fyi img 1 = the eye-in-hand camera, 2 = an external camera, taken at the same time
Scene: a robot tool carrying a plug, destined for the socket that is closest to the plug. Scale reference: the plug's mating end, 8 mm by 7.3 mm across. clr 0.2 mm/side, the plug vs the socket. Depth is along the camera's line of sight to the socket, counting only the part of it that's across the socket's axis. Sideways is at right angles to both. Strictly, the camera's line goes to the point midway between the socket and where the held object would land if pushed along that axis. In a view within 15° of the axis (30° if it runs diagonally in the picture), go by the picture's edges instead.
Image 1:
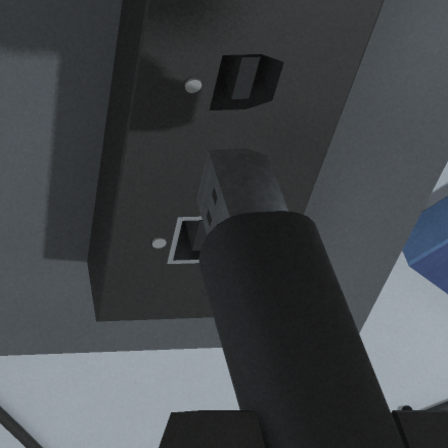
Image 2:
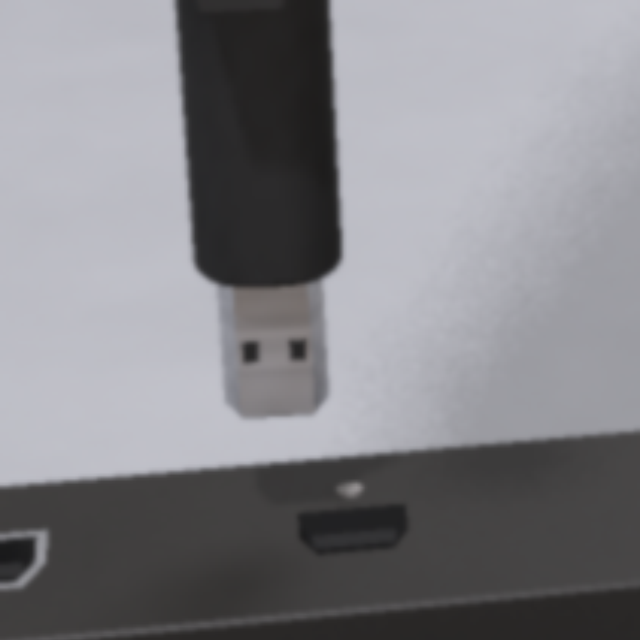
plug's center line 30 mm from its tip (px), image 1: [299, 372]
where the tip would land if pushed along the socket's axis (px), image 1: [214, 114]
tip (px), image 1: [231, 172]
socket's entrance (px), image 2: [353, 529]
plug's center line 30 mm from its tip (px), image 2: [254, 34]
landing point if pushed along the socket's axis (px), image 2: [288, 518]
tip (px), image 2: [277, 397]
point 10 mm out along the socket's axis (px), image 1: [265, 137]

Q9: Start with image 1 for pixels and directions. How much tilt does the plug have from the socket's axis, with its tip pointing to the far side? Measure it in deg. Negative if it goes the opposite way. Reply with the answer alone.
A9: 1
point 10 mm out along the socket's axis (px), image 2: [343, 414]

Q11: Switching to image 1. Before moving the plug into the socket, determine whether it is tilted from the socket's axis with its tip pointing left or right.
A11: left

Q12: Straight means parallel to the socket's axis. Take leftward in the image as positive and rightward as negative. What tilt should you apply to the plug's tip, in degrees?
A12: -2°

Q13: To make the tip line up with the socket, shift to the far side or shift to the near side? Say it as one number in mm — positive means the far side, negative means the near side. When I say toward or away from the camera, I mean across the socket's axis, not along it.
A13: -3.3

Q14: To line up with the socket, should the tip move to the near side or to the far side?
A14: near side

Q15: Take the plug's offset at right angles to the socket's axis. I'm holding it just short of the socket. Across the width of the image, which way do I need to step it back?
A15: To the right.
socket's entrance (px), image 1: [246, 82]

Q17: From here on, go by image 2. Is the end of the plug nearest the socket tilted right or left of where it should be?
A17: left

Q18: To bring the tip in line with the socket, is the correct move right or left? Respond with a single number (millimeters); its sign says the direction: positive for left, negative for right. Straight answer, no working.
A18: -5.0

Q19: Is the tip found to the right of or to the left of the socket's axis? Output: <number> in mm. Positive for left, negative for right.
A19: 5.0
